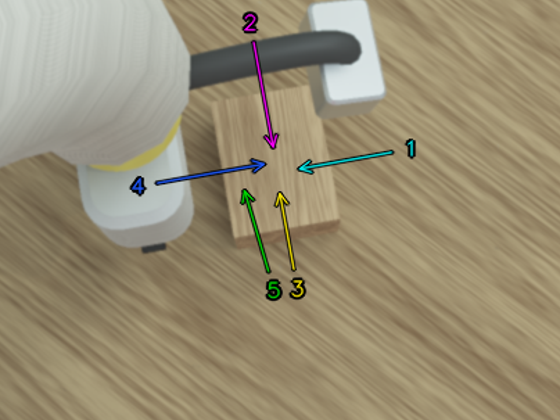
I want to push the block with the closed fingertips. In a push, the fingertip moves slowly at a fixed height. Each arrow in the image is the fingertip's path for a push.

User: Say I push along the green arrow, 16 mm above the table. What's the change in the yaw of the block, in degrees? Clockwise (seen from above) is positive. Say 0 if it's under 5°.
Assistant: 17
